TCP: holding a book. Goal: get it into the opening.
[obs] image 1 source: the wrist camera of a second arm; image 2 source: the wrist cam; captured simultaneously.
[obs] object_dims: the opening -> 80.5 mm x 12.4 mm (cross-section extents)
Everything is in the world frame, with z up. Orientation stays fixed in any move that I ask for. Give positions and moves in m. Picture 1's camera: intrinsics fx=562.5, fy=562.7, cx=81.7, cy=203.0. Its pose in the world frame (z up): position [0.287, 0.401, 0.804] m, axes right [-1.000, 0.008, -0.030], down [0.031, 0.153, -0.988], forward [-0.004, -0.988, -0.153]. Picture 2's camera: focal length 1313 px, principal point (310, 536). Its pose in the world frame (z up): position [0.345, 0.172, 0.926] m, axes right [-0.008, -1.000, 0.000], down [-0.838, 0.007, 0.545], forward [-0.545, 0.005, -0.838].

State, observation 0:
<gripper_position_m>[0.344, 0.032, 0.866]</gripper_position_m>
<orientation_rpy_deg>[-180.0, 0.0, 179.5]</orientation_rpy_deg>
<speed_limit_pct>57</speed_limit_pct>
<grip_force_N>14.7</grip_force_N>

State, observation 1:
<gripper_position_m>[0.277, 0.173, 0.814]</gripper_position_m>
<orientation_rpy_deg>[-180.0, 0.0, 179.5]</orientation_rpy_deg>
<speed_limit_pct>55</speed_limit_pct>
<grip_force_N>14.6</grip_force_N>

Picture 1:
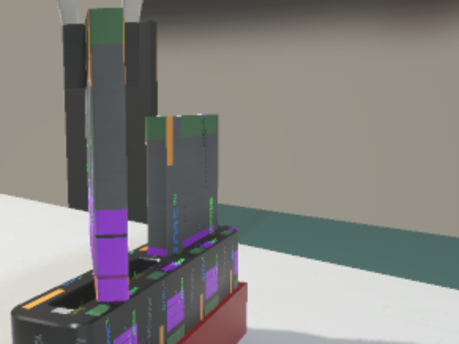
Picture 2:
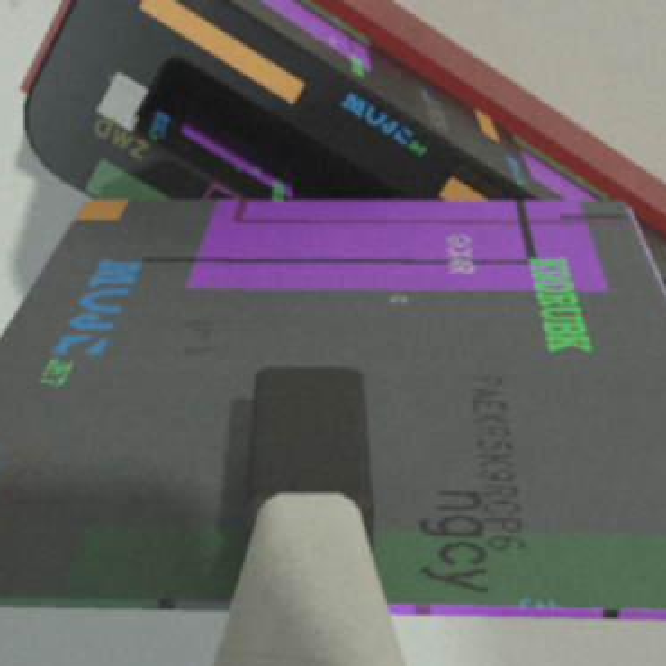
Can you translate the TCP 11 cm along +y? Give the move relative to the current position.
[0.000, 0.110, 0.000]
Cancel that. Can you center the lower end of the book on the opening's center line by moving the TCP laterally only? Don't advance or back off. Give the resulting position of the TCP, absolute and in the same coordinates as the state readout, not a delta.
[0.275, 0.168, 0.814]
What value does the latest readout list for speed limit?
55%
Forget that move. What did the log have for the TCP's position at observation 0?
[0.344, 0.032, 0.866]
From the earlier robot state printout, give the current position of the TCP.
[0.277, 0.173, 0.814]
